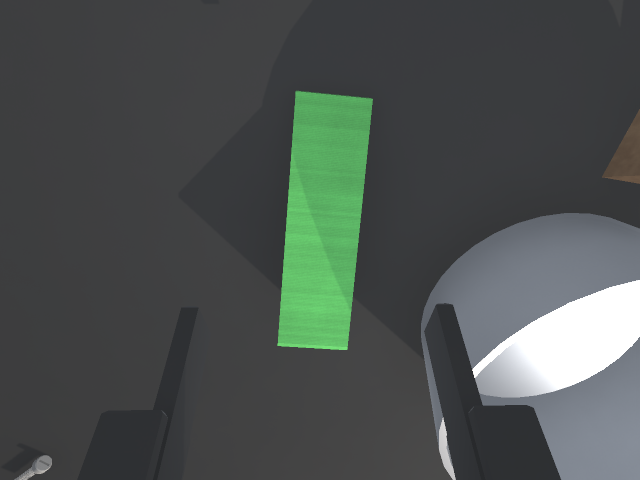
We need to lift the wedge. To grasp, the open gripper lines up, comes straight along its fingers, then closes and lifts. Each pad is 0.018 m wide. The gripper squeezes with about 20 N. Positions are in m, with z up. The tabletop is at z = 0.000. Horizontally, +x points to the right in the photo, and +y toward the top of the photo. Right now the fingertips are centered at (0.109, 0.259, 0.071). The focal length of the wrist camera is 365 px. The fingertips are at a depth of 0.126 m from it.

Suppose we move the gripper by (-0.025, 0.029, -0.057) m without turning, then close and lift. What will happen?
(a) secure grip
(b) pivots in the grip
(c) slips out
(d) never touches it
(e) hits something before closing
e

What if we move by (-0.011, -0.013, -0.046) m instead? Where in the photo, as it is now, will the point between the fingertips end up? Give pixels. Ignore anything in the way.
(293, 273)

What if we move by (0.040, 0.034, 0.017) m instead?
(472, 255)

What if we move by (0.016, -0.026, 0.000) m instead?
(359, 368)

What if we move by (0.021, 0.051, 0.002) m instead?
(393, 177)
